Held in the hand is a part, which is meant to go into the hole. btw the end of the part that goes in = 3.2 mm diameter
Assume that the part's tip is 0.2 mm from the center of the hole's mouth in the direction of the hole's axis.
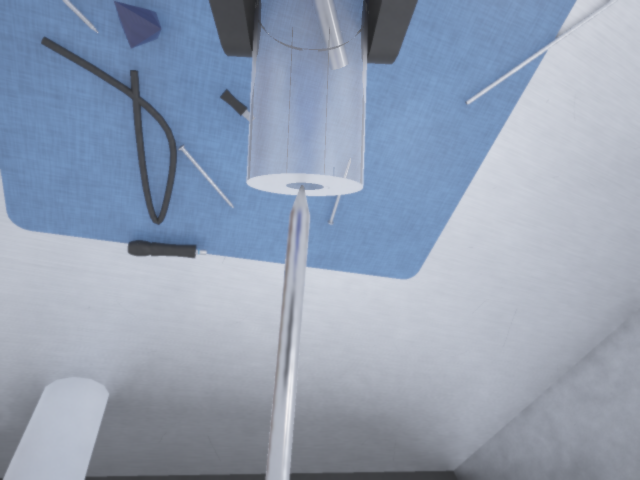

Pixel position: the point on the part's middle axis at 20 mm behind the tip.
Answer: (291, 316)
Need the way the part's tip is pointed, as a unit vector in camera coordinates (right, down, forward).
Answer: [0.08, -0.98, 0.16]
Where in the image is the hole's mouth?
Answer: (305, 186)
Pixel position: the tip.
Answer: (302, 185)
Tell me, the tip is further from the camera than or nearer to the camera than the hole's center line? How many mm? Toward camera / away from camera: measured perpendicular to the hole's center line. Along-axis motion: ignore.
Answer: 1.6 mm nearer
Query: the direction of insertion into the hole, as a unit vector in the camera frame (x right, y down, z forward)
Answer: [0.04, -1.00, 0.05]
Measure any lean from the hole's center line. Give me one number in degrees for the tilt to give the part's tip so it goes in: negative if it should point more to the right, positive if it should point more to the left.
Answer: +2°
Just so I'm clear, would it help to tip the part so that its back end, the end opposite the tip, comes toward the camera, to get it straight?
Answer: No
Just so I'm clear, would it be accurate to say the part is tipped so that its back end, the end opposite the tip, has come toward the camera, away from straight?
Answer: Yes
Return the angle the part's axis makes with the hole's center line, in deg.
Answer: 7
